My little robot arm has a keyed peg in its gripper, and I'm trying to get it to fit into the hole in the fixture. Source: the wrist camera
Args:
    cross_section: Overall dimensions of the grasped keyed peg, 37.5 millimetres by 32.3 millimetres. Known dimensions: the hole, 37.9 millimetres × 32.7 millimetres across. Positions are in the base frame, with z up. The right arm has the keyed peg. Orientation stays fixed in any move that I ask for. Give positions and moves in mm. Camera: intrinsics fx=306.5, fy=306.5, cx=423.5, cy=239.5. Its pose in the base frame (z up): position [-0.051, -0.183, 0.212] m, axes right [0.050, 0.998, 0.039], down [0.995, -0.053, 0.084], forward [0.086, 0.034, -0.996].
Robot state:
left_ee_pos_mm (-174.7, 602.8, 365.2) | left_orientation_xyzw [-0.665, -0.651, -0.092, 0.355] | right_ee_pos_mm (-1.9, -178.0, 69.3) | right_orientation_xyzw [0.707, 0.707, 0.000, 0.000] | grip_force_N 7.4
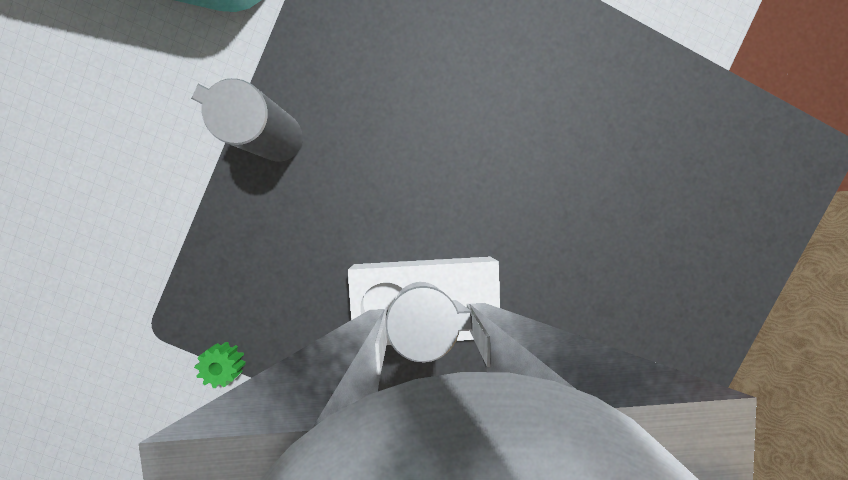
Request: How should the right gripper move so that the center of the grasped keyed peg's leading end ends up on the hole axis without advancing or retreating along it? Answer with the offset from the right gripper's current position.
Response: (1.9, -21.6, 0.0)
